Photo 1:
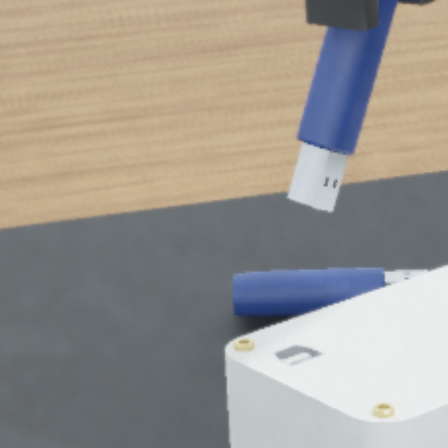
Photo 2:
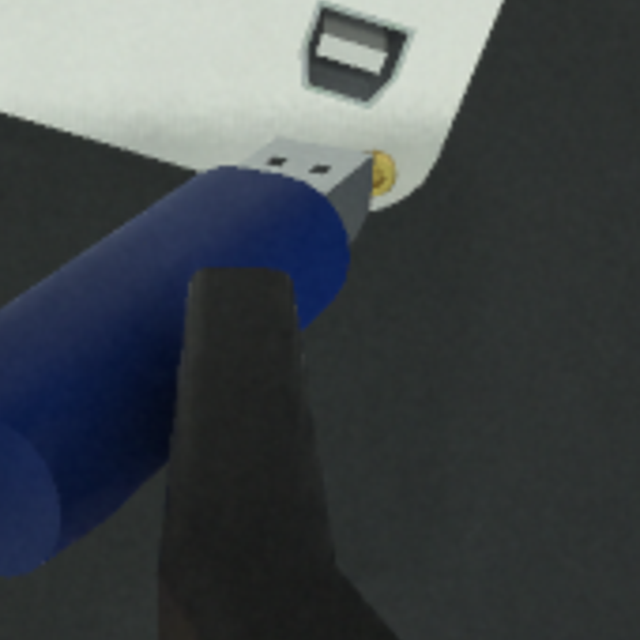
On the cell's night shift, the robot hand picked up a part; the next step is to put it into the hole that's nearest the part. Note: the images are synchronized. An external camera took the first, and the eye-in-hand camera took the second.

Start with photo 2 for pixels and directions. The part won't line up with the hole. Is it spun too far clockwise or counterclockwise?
It's spun 17° too far counterclockwise.
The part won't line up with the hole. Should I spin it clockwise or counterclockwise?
Spin it 17° clockwise.
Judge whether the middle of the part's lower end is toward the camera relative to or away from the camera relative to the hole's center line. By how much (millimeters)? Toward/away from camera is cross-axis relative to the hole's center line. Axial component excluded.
Toward, 3 mm
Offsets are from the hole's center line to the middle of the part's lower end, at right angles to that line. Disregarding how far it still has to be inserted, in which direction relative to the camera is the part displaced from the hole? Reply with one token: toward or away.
toward
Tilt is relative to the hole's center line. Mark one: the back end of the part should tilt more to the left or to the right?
right
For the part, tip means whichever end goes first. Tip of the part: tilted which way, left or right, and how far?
22° to the right
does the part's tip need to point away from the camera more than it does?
no
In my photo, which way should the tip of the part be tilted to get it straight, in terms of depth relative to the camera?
Toward the camera
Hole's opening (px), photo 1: (296, 354)
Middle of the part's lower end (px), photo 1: (308, 205)
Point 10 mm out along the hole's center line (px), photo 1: (294, 310)
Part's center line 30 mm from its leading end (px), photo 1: (349, 59)
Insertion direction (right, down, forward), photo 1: [0.05, 0.87, 0.49]
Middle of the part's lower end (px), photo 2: (324, 189)
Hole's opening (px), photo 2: (351, 57)
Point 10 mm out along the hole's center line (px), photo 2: (353, 100)
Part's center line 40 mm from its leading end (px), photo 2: (70, 395)
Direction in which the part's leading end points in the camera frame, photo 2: [0.40, -0.36, 0.85]
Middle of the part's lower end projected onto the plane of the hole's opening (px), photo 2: (322, 31)
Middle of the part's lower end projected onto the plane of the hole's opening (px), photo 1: (313, 352)
